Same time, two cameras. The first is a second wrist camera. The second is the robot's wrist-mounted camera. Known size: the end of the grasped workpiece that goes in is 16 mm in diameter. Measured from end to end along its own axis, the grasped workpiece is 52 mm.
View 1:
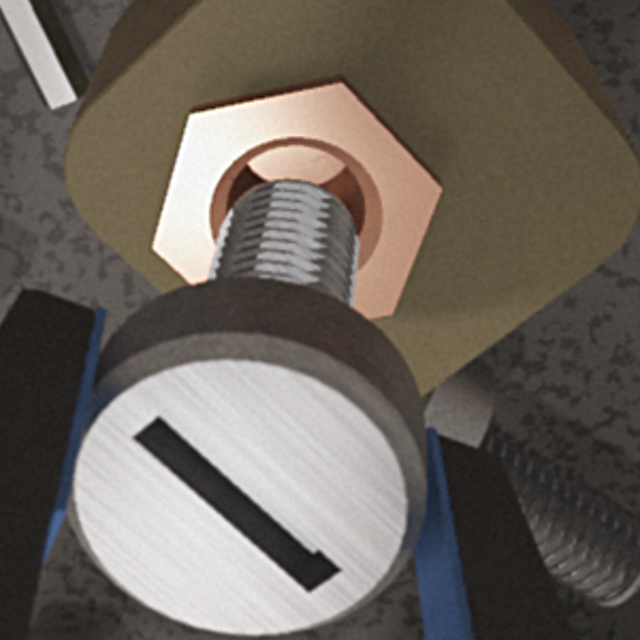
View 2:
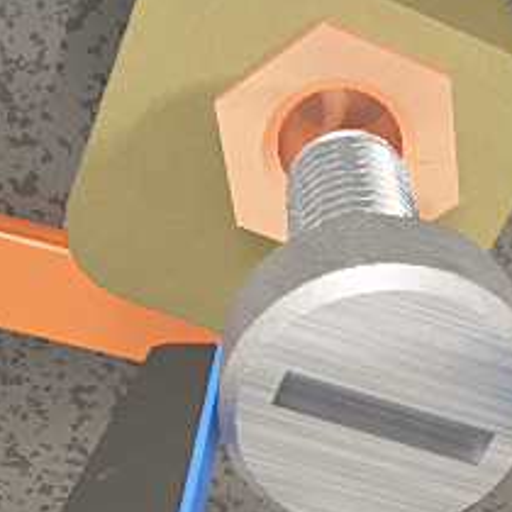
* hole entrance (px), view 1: [295, 218]
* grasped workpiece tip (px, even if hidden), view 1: [290, 240]
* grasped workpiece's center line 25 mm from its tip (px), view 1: [269, 346]
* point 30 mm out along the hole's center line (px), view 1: [291, 347]
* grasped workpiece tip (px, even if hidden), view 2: [346, 185]
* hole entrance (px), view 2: [340, 153]
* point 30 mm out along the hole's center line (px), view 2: [338, 260]
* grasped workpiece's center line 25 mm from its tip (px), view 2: [362, 279]
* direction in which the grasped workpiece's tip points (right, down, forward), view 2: [-0.10, -0.53, 0.84]
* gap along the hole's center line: 8.0 mm
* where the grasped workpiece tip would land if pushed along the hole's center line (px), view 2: [347, 159]
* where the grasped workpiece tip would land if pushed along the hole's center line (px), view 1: [291, 210]
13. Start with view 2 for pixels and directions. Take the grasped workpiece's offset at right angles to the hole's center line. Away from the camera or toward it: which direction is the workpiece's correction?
Toward the camera.
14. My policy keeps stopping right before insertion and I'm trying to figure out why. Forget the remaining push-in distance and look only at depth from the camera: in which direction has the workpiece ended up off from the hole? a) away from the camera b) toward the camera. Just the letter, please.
a
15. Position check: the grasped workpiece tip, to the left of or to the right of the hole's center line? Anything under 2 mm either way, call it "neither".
neither
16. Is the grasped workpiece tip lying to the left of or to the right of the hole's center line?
right
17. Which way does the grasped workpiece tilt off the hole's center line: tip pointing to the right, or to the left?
left
